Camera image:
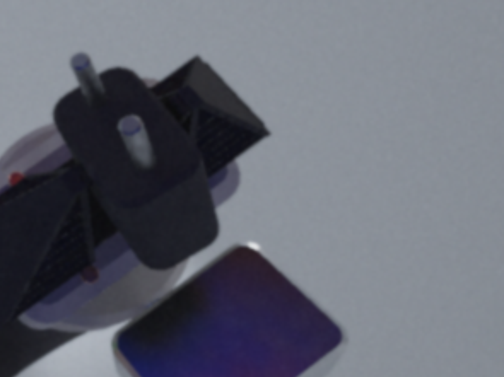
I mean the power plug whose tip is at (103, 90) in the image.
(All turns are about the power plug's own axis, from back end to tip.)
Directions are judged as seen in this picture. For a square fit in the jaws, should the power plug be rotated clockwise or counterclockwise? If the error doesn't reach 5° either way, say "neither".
counterclockwise
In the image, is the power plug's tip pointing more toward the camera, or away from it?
toward
